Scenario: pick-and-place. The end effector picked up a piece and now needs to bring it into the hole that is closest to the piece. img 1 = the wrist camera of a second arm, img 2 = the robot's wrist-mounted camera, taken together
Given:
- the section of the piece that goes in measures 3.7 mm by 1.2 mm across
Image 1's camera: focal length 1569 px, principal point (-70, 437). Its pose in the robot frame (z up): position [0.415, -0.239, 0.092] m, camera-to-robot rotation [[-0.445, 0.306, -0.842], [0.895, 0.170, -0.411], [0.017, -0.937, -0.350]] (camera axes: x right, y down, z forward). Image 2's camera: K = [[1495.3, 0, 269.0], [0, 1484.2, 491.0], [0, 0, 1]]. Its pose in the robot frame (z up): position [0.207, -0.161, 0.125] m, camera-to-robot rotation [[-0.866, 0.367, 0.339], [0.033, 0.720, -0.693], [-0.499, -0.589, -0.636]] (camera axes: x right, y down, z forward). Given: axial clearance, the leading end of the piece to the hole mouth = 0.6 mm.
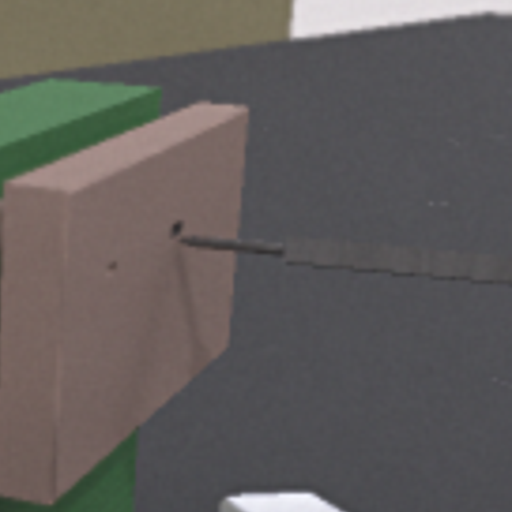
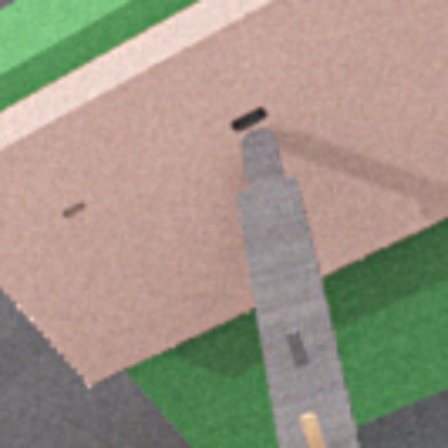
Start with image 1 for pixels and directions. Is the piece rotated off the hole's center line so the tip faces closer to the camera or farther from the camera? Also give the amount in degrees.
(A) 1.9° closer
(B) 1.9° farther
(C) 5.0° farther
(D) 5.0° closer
D
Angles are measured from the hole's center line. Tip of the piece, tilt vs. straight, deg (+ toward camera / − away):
5.0°
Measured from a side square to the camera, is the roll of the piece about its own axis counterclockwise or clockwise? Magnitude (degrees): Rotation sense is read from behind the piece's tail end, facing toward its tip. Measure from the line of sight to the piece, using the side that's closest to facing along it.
Hard to tell from this view: somewhere between 20.0° clockwise and 33.0° counterclockwise. A closer look or another angle would help.
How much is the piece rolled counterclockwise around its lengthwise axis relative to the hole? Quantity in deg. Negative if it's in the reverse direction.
-15.7
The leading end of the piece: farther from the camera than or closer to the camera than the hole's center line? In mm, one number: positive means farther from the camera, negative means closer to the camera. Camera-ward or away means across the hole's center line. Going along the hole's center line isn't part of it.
0.4
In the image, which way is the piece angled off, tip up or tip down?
Tip down
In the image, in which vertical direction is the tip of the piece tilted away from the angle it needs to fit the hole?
Down
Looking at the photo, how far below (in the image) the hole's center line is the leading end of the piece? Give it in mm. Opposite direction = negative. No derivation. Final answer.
1.2
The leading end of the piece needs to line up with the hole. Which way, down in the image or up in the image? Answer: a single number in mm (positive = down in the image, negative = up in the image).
-1.2
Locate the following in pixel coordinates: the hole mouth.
(176, 229)
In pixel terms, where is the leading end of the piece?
(181, 240)
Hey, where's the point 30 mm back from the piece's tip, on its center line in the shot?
(457, 265)
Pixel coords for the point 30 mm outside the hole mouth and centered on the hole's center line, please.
(450, 261)
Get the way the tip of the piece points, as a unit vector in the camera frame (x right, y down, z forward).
[-0.93, -0.13, 0.34]
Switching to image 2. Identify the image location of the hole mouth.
(248, 119)
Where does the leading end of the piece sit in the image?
(256, 132)
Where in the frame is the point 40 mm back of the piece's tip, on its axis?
(306, 379)
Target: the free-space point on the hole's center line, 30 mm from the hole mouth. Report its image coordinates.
(257, 309)
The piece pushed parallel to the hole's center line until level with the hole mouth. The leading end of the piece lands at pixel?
(256, 128)
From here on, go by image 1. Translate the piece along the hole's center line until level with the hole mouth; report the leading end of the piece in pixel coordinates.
(176, 240)
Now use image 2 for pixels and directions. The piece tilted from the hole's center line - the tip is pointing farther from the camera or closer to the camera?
Farther
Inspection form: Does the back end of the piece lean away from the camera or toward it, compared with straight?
The back end leans 2.9° toward the camera.
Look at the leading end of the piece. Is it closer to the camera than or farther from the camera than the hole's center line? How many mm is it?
Farther, 1.1 mm
